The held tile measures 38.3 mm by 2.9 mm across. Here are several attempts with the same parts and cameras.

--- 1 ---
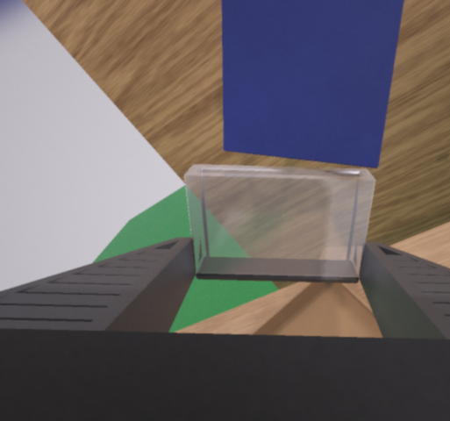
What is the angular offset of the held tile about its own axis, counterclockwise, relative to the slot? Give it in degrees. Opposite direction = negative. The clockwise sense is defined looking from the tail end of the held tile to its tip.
-22.7

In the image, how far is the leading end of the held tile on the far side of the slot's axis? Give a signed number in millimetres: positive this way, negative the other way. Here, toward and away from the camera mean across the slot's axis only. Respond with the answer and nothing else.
1

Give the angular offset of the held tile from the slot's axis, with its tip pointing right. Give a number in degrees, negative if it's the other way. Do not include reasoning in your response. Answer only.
-1.1

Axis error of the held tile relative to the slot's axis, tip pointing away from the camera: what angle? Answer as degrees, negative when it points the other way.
-6.4
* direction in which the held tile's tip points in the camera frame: [-0.05, 0.95, 0.32]

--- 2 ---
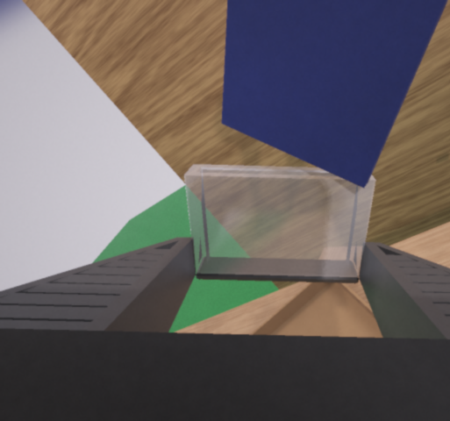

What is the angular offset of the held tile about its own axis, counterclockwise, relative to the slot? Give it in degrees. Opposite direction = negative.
-28.9

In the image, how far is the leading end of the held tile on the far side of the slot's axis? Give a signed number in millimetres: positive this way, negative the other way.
0

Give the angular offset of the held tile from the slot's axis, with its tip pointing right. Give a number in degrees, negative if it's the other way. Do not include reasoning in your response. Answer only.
-8.7

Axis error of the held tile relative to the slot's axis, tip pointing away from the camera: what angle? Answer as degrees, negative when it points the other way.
14.9
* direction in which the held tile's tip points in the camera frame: [-0.17, 0.75, 0.64]

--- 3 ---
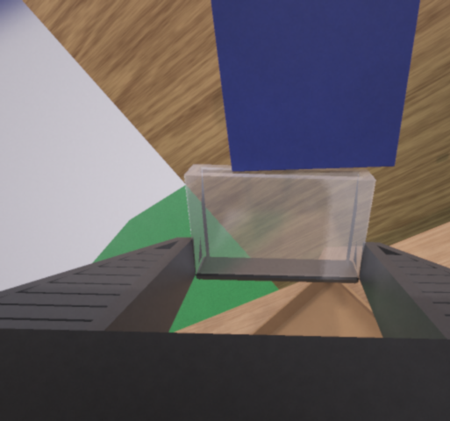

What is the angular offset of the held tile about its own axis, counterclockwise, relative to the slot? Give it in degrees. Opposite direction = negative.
-0.2

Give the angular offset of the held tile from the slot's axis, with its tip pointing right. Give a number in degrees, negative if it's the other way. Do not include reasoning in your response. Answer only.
3.4

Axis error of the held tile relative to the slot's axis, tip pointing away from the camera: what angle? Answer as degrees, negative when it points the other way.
4.1
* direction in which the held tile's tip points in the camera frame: [0.04, 0.87, 0.49]
